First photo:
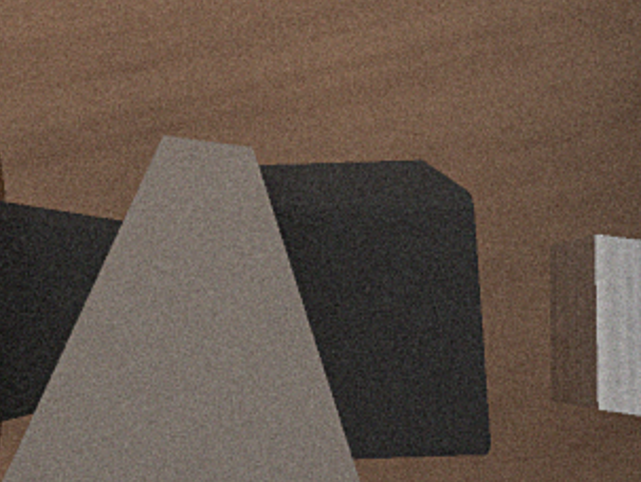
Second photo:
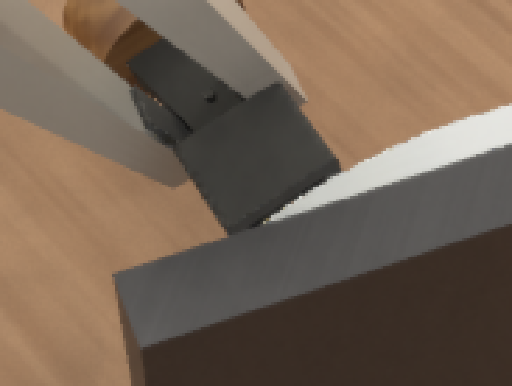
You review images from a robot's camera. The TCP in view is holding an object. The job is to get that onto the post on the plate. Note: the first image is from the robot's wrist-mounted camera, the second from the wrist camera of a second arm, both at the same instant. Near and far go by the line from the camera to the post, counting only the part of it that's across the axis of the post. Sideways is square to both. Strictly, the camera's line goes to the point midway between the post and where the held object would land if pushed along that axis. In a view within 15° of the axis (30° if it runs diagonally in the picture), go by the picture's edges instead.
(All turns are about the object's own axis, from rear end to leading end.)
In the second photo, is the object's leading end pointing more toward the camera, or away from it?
toward
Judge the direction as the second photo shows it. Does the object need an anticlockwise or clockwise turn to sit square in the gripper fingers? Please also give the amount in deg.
14° anticlockwise
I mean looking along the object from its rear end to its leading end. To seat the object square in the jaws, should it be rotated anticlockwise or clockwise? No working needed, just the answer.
clockwise
